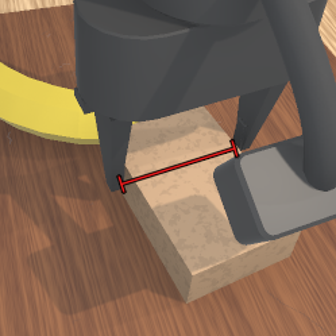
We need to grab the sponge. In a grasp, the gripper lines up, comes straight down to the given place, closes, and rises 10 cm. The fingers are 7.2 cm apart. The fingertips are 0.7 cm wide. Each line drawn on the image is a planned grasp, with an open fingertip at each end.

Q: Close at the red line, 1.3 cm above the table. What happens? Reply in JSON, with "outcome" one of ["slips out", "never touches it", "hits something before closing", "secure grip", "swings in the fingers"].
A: {"outcome": "secure grip"}
